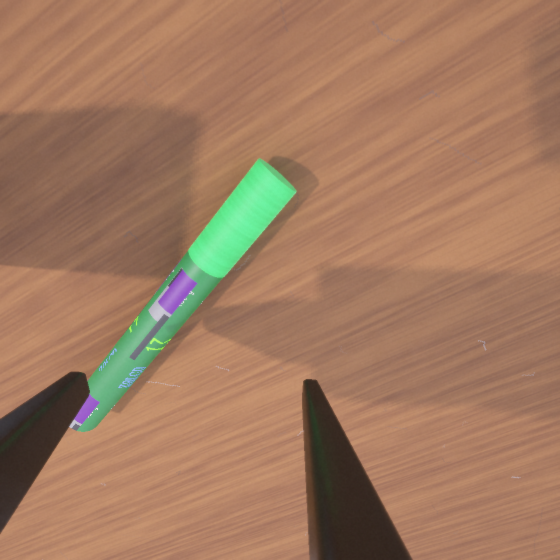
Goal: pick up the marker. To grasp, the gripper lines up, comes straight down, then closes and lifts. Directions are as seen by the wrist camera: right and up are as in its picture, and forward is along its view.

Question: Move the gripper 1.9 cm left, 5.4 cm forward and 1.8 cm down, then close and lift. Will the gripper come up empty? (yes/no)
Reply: yes

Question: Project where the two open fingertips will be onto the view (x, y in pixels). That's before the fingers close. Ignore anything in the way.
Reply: (111, 387) and (252, 391)

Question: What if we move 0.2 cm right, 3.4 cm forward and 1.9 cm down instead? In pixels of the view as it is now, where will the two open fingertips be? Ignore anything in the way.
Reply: (140, 403) and (300, 409)

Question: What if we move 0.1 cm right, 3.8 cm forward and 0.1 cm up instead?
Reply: (141, 352) and (298, 357)

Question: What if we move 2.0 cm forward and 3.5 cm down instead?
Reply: (119, 463) and (298, 469)
